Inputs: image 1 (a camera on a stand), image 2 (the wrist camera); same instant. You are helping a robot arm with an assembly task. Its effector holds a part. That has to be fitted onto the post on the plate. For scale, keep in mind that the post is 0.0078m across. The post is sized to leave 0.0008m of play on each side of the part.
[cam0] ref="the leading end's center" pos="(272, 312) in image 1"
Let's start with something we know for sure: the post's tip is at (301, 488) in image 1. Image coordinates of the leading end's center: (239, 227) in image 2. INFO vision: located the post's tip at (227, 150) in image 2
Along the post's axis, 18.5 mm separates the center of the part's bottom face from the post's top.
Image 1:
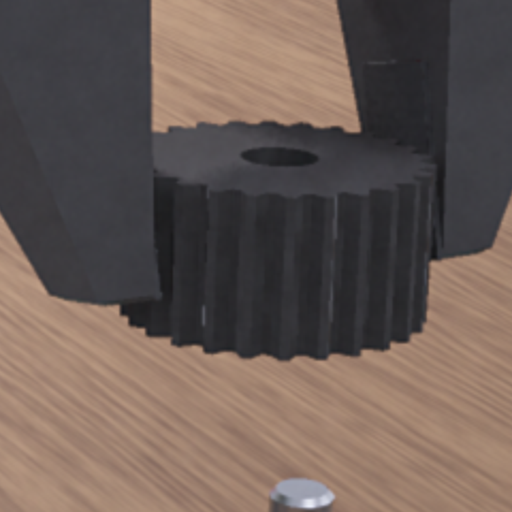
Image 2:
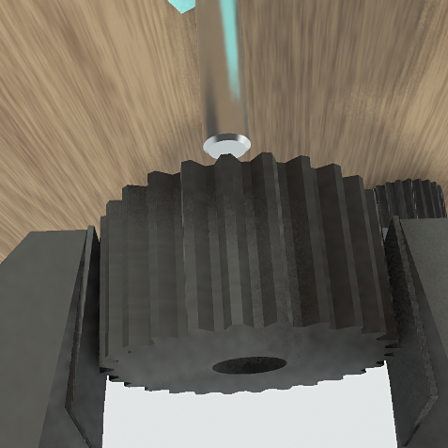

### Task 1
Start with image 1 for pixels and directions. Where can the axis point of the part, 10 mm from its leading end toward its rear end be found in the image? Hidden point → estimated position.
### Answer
(276, 232)
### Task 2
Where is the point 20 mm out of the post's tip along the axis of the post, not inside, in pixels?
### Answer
(312, 332)
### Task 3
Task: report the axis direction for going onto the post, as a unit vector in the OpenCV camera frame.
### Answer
[-0.07, 0.91, 0.40]
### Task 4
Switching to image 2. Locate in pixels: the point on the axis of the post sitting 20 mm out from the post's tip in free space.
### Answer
(235, 265)
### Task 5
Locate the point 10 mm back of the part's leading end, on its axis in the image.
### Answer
(244, 296)
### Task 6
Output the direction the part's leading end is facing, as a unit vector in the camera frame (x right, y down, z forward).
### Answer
[-0.06, -0.93, 0.35]
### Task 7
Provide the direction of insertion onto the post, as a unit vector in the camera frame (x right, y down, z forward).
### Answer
[-0.06, -0.95, 0.31]
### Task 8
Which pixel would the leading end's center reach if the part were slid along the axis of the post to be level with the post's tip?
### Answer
(230, 110)
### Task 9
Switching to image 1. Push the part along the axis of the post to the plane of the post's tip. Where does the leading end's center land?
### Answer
(264, 454)
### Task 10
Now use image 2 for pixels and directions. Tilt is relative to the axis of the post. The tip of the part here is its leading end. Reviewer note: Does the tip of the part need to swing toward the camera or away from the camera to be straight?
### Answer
The tip needs to swing 2° toward the camera.
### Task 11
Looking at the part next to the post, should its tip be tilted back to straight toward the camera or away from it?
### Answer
Its tip should be tilted back toward the camera.
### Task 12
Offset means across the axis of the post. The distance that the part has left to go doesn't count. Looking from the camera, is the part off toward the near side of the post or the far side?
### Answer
Near side
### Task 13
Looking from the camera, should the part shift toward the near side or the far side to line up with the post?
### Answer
Far side
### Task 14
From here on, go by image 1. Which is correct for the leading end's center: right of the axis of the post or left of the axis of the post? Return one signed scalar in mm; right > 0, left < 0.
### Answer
-4.9
